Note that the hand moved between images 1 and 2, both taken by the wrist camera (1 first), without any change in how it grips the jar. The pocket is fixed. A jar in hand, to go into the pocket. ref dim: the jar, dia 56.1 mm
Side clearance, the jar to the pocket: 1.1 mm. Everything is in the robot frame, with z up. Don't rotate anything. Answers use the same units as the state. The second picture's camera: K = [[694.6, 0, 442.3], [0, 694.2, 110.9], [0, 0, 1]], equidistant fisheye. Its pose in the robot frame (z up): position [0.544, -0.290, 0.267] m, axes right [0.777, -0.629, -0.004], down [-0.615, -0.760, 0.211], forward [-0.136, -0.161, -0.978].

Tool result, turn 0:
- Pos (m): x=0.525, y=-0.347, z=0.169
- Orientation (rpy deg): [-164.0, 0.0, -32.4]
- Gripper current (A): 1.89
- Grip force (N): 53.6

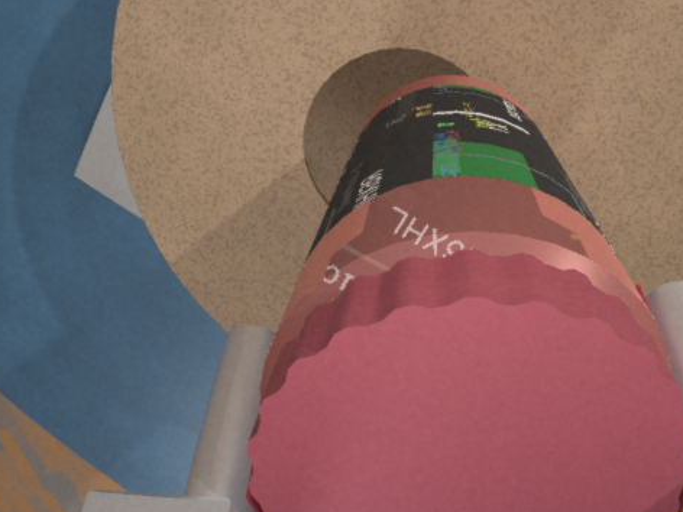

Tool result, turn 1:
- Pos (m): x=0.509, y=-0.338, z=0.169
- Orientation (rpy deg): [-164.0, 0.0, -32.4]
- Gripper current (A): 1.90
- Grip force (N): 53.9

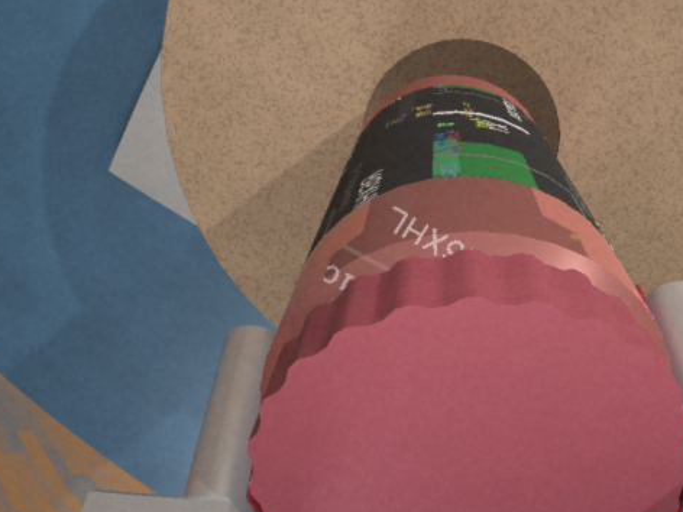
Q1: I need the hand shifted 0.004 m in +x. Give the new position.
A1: x=0.513, y=-0.338, z=0.169
